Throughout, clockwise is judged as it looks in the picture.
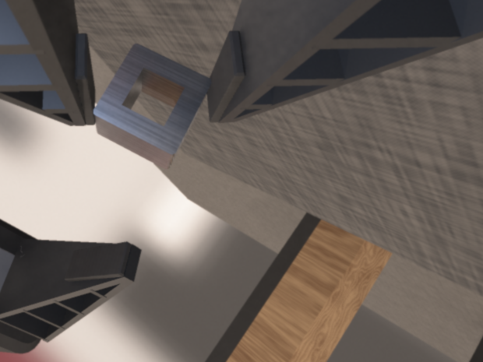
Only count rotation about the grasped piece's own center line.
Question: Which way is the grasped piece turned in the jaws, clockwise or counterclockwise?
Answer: Clockwise
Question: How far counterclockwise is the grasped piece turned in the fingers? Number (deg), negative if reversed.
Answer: -30
